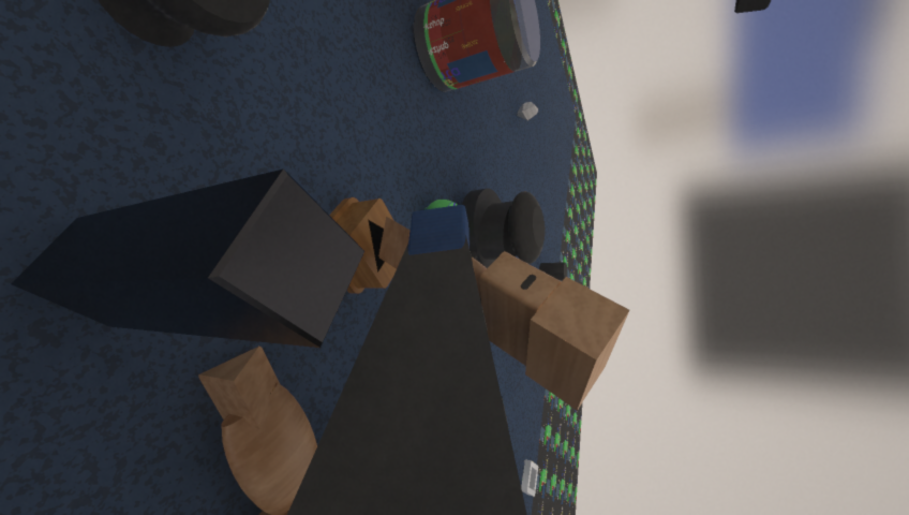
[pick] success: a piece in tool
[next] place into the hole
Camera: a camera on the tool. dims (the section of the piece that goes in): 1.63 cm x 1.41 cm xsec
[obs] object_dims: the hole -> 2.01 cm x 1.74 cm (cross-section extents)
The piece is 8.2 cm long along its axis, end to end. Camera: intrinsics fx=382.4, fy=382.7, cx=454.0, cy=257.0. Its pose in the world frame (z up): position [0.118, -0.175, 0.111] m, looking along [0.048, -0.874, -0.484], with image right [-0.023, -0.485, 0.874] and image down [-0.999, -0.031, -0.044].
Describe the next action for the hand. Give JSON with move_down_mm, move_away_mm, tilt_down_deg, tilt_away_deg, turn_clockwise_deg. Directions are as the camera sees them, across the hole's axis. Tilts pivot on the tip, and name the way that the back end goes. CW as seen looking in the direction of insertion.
{"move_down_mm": 2.8, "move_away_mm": 2.0, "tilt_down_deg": -28, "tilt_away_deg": 7, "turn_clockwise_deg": 0}
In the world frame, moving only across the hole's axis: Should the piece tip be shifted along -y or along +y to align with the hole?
-y
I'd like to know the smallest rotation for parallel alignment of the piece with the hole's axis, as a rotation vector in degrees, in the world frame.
[3, 29, 0]
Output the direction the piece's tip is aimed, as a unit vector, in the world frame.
[0.48, -0.05, -0.87]
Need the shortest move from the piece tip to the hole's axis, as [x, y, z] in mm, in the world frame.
[-2.5, -2.3, 0.0]
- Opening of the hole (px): (382, 243)
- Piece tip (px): (391, 235)
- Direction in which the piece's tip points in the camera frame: [-0.75, -0.44, 0.49]
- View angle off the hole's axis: 51°
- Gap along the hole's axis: 6.2 mm
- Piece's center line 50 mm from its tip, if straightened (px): (522, 223)
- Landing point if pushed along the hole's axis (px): (378, 236)
